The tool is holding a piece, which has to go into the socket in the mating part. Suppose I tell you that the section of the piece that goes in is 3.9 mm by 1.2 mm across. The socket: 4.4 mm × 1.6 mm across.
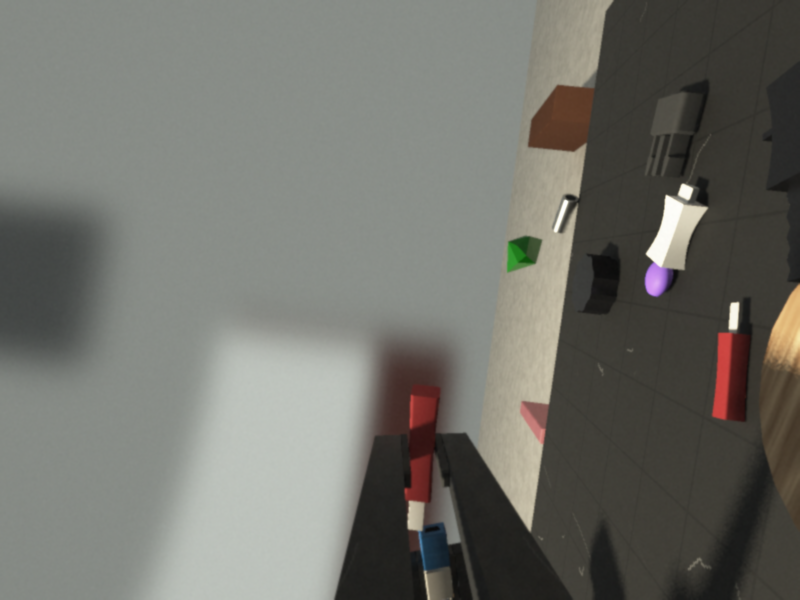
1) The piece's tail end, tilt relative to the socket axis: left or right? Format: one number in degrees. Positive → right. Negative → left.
10.4
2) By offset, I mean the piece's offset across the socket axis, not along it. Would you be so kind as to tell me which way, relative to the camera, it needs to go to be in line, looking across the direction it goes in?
Away from the camera
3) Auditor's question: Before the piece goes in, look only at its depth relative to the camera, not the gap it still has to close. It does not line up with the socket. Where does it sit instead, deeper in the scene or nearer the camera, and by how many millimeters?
Nearer the camera, 2.8 mm
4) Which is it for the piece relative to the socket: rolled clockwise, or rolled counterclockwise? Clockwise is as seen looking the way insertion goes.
clockwise
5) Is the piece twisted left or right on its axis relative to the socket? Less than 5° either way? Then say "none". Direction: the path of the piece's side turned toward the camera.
left
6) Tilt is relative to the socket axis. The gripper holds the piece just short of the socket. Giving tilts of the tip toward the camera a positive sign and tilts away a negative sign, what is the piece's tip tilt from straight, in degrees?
+4.7°
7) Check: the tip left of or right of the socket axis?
left
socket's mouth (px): (432, 529)
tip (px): (415, 528)
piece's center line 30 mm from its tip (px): (423, 423)
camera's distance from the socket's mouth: 14.2 cm
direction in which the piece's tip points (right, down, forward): [-0.06, 0.97, 0.23]
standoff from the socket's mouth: 3.7 mm
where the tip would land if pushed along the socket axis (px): (416, 539)
